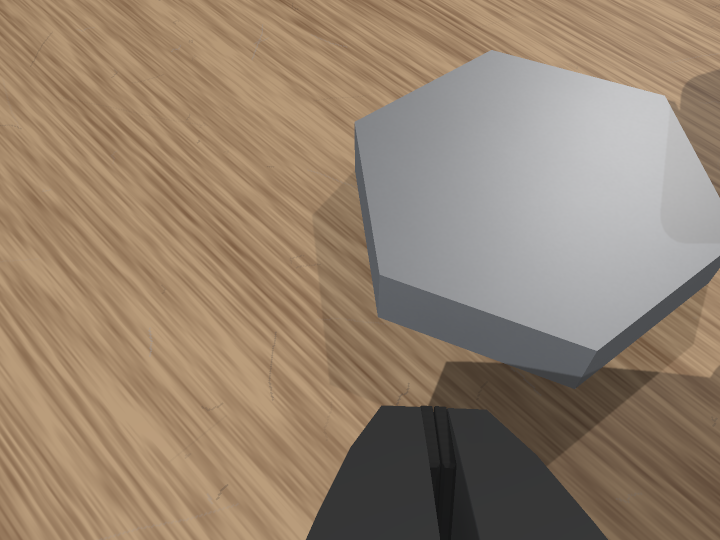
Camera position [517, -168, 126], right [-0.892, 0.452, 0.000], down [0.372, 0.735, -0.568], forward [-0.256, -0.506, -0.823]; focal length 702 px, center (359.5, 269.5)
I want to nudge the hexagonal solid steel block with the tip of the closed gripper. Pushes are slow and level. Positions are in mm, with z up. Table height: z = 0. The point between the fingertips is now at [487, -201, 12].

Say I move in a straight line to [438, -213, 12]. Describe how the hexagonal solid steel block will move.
It slides, and turns counterclockwise by about 25° (seen from above).
